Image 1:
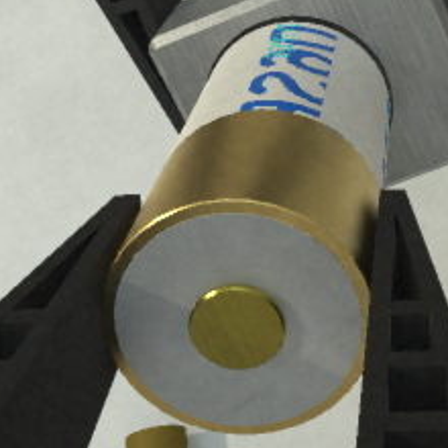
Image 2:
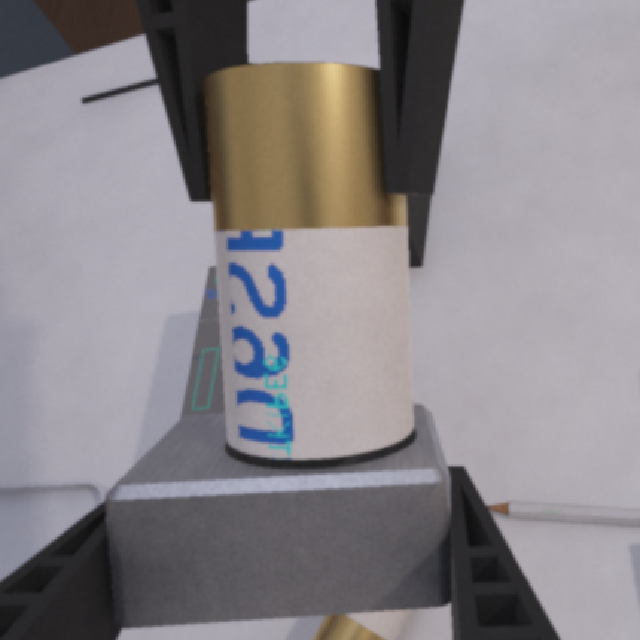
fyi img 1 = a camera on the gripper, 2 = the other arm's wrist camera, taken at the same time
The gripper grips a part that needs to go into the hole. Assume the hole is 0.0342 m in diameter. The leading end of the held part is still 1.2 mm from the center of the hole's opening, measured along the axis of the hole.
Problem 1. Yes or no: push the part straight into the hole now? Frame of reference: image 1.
Yes. It's lined up and straight, so slide it straight in.
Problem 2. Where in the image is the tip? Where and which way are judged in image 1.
[298, 107]
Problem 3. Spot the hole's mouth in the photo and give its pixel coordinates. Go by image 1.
[299, 105]
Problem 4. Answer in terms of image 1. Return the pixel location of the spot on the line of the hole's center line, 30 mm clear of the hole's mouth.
[275, 188]
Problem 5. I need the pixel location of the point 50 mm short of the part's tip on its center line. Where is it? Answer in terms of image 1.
[253, 270]
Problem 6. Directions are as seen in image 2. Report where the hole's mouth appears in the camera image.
[322, 437]
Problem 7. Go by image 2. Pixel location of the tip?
[322, 431]
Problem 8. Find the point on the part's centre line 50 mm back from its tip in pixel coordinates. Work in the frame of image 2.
[308, 148]
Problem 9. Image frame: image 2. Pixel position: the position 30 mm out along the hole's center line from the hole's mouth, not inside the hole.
[314, 271]
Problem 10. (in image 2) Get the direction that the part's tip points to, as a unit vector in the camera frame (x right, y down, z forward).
[0.03, 0.99, 0.12]
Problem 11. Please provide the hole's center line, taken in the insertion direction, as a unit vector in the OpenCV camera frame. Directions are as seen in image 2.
[0.03, 0.99, 0.12]
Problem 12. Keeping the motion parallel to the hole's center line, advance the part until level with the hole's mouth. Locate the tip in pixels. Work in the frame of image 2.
[322, 437]
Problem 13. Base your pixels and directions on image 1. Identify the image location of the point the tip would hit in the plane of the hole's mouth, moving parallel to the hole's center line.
[299, 105]
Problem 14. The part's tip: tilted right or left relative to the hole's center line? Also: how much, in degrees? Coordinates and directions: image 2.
0°
